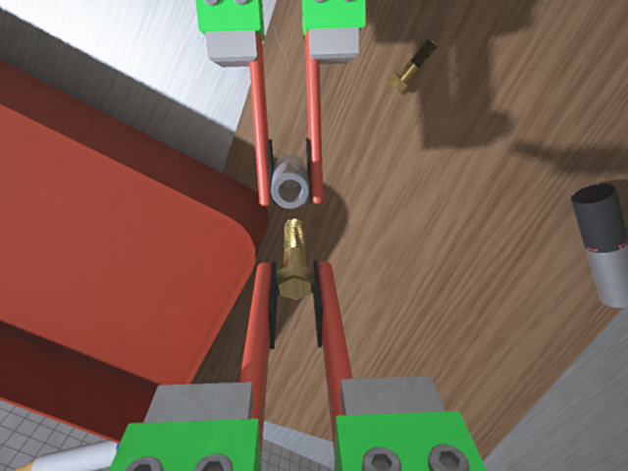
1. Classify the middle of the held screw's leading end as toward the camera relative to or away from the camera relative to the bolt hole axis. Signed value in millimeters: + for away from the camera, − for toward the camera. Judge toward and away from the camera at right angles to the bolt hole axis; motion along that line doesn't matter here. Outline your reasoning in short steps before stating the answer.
Tip at (294, 225), bolt hole at (290, 191)
Gap along the axis ≈ 5.7 mm
Pushed straight in, it lands at (294, 218)
Its miss has a component of 27.1 px away from the camera
Scale that way ≈ 3.08 px/mm
Offset = 27.1 / 3.08 = 8.8 mm
Final answer: 8.8

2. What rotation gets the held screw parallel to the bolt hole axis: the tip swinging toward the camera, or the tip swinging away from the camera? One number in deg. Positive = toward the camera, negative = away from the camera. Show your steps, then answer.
Tip at (294, 225)
20 mm back along its center line: (295, 279)
If it were straight, that would be at (295, 257)
The difference has a component of 24.8 px away from the camera
At about 3.39 px/mm, that's 24.8 / 3.39 = 7.3 mm
Its rear end leans asin(7.3 / 20) = 21° that way, so its tip points toward the camera
Final answer: -21

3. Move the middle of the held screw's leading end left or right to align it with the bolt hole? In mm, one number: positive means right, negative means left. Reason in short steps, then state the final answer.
Tip at (294, 225), bolt hole at (290, 191)
Gap along the axis ≈ 5.7 mm
Pushed straight in, it lands at (294, 218)
Its miss has a component of 3.7 px right
Scale that way ≈ 3.29 px/mm
Offset = 3.7 / 3.29 = 1.1 mm
Final answer: -1.1

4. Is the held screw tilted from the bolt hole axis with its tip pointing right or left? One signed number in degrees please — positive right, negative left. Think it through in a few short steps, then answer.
Tip at (294, 225)
20 mm back along its center line: (295, 279)
If it were straight, that would be at (295, 257)
The difference has a component of 0.1 px right
At about 3.9 px/mm, that's 0.1 / 3.9 = 0.0 mm
Its rear end leans asin(0.0 / 20) = 0° that way
Final answer: 0

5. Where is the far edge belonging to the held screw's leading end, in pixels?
(294, 232)

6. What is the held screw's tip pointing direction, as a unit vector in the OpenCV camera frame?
[-0.04, -0.72, 0.69]
